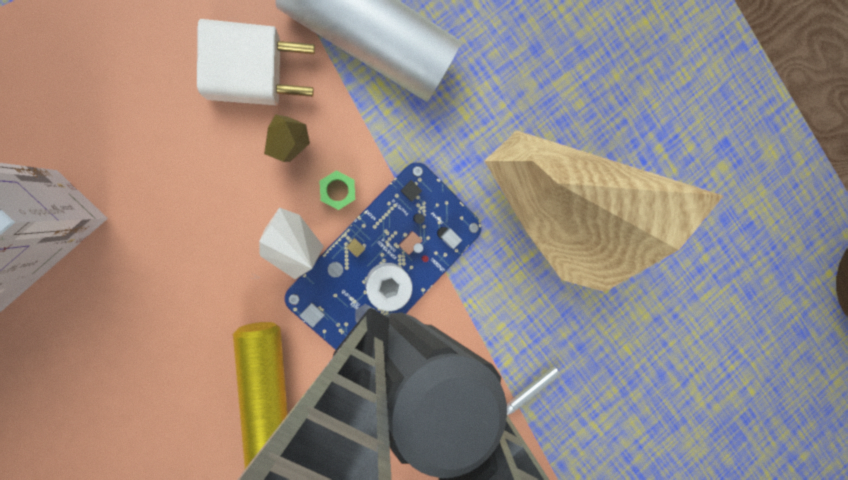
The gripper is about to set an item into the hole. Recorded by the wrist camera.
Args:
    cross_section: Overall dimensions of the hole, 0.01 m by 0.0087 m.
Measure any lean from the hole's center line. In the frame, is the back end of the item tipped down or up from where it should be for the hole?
up
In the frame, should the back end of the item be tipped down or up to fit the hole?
down
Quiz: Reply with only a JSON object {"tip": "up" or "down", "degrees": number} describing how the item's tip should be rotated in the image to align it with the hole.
{"tip": "up", "degrees": 4}
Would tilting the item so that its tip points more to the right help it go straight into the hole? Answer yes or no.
yes
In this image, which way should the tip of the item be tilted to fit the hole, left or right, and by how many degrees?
Right, 6 degrees
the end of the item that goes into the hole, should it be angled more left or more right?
right
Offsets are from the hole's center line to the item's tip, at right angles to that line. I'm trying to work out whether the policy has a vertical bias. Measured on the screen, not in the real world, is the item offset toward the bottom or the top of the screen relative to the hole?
Bottom
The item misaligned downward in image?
Yes
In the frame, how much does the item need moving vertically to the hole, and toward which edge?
9 mm, toward the top edge
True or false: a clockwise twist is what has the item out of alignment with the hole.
False
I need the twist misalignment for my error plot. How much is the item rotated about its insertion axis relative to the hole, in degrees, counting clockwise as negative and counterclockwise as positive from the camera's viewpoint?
12°
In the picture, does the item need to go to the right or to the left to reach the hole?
It needs to go to the right.
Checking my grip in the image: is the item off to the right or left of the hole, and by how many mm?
Left, 12 mm
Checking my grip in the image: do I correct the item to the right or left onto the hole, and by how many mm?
Right, 12 mm
